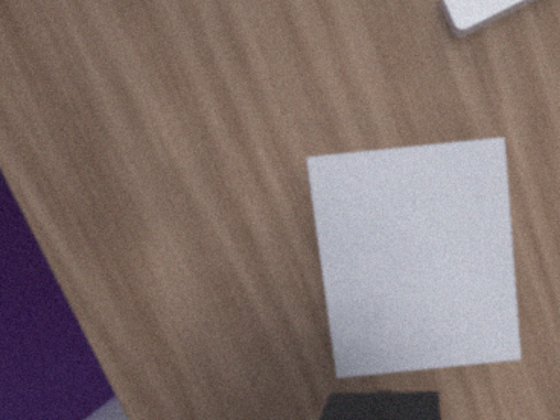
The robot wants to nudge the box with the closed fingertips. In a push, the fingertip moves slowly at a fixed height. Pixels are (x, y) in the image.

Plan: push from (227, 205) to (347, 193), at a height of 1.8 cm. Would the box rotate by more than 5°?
Yes
